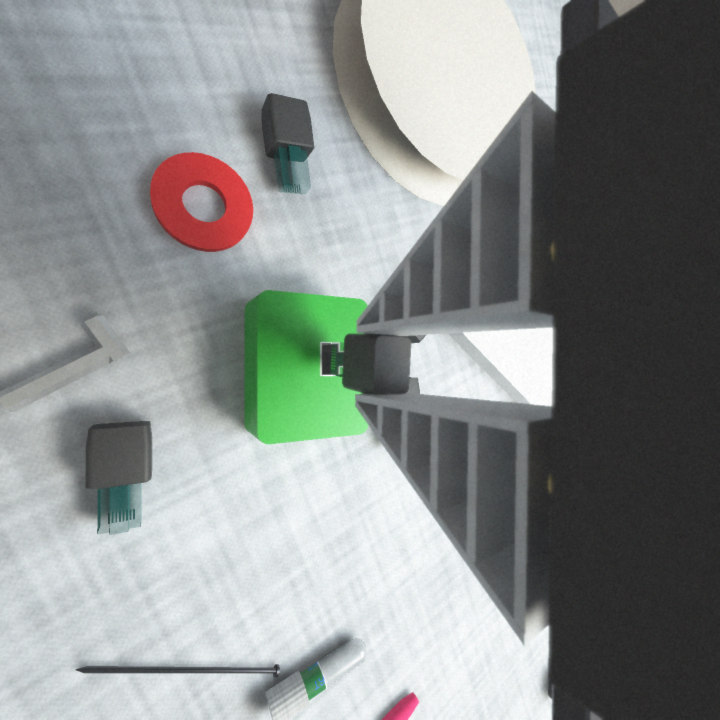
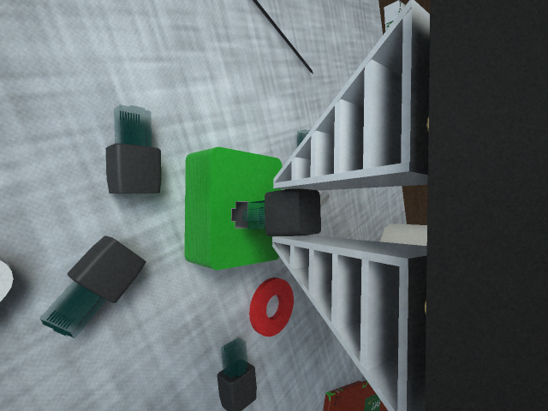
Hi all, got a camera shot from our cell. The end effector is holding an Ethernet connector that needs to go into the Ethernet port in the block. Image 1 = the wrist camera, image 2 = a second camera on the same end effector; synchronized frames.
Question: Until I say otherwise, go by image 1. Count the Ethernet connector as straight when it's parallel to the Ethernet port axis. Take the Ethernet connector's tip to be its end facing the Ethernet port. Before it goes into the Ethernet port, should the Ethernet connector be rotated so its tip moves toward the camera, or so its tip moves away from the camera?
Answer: It should be rotated so its tip moves away from the camera.

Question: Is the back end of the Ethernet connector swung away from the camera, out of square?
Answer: Yes

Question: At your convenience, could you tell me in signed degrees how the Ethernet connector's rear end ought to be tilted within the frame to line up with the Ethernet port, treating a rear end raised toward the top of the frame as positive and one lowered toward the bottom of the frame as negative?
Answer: +5°

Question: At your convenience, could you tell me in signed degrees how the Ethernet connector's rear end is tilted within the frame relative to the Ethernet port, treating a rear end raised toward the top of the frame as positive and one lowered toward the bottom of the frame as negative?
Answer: -5°

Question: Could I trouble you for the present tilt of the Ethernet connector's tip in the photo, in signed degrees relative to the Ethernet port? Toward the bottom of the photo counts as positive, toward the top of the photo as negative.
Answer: -5°
